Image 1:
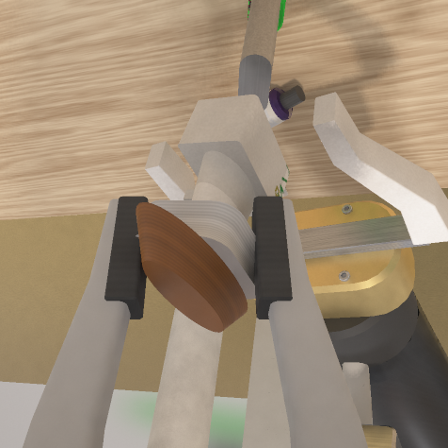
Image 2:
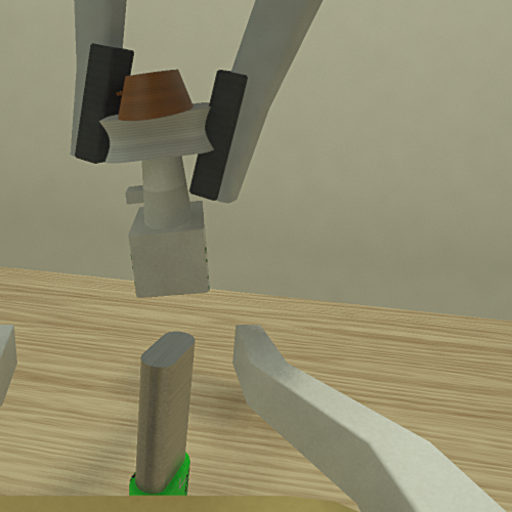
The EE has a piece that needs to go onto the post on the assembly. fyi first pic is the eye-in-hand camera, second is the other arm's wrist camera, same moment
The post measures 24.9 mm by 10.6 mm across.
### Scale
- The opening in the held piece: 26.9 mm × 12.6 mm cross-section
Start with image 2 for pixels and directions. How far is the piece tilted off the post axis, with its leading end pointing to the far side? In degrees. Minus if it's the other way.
-1
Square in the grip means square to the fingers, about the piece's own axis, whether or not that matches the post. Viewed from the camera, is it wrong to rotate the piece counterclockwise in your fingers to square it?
Yes
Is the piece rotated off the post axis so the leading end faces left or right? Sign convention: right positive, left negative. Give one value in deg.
10
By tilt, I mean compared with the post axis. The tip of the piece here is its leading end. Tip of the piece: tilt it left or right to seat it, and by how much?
Left by 10°
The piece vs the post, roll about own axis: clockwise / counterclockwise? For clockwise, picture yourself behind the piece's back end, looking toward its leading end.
counterclockwise
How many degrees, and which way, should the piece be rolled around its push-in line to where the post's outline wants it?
23° clockwise.
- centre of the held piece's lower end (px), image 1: (246, 138)
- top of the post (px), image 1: (254, 85)
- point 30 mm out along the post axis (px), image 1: (243, 152)
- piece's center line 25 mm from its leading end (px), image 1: (222, 203)
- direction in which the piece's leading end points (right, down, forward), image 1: [0.30, -0.83, 0.46]
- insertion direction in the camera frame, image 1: [0.15, -0.84, 0.52]
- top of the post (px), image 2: (168, 348)
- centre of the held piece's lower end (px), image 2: (174, 274)
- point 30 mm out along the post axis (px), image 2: (175, 256)
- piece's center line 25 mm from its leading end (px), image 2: (165, 190)
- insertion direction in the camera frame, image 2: [-0.03, 0.93, 0.36]
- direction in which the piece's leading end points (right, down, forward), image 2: [0.13, 0.94, 0.32]
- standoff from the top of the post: 24.5 mm
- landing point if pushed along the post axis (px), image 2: (169, 347)
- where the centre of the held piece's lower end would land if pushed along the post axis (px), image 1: (254, 85)
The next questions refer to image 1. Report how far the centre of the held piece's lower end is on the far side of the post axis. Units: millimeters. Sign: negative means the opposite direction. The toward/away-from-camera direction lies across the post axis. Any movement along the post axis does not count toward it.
-0.4
